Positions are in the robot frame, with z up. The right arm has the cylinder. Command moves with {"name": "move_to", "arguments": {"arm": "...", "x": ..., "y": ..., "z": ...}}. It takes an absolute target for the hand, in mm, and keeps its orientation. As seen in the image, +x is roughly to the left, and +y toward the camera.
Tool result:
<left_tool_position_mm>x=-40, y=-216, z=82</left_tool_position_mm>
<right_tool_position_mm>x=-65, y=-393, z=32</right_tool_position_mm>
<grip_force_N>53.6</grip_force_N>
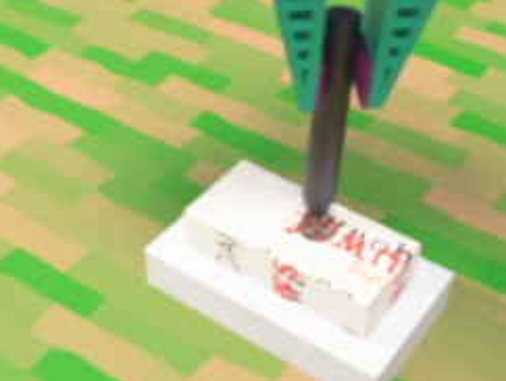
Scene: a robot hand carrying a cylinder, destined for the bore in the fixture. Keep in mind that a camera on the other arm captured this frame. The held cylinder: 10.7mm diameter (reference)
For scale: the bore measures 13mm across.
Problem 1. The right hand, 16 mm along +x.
{"name": "move_to", "arguments": {"arm": "right", "x": -49, "y": -393, "z": 32}}
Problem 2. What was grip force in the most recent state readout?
53.6 N
